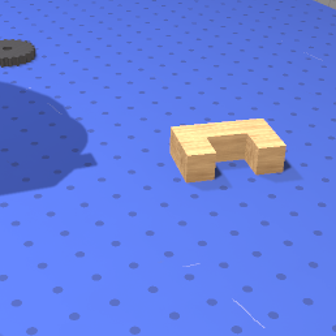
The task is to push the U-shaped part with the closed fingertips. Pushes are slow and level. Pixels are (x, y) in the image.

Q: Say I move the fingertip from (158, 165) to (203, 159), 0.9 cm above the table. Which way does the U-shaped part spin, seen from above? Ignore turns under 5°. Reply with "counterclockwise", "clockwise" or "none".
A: counterclockwise
